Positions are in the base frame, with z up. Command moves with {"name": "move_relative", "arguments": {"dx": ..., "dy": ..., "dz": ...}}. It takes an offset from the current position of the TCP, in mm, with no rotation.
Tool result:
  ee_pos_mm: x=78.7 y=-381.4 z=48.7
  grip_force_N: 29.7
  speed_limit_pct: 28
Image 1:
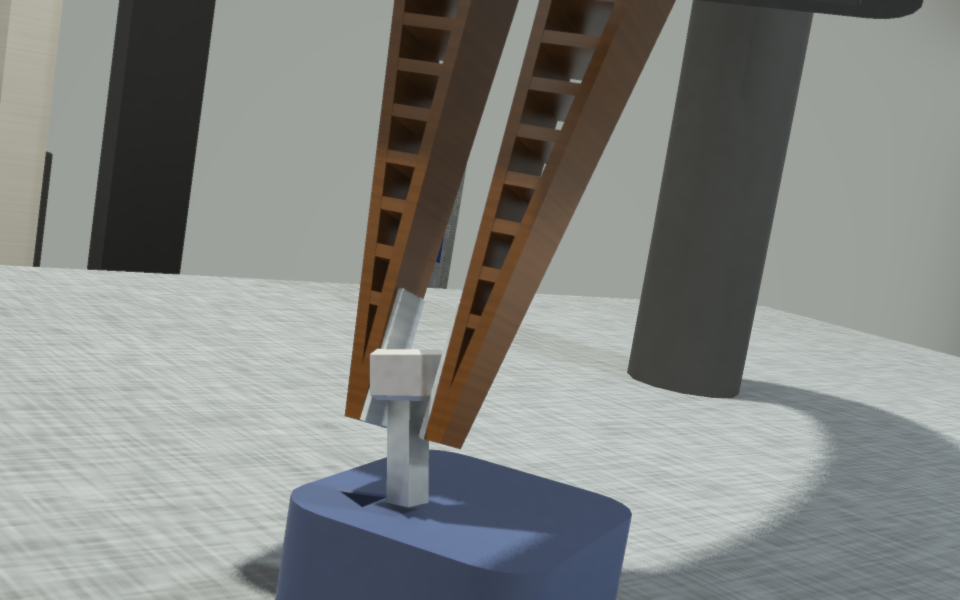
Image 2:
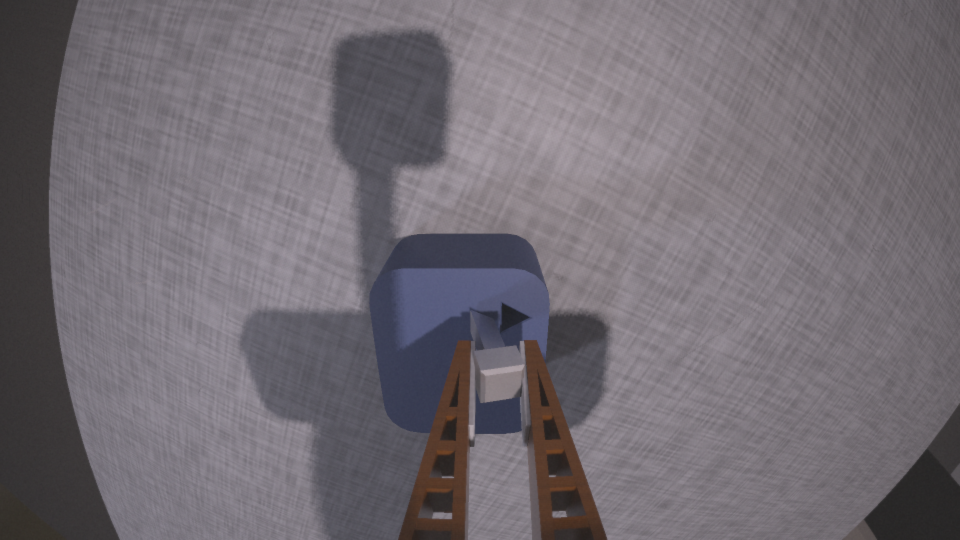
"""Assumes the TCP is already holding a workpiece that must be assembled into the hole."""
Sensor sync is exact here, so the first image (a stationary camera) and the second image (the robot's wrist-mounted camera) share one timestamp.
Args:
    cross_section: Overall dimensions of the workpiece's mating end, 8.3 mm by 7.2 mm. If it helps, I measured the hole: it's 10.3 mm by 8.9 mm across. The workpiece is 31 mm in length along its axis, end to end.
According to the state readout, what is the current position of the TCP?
x=78.7 y=-381.4 z=48.7
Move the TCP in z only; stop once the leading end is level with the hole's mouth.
{"name": "move_relative", "arguments": {"dx": 0.0, "dy": 0.0, "dz": -1.1}}
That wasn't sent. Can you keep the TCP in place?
{"name": "move_relative", "arguments": {"dx": 0.0, "dy": 0.0, "dz": 0.0}}
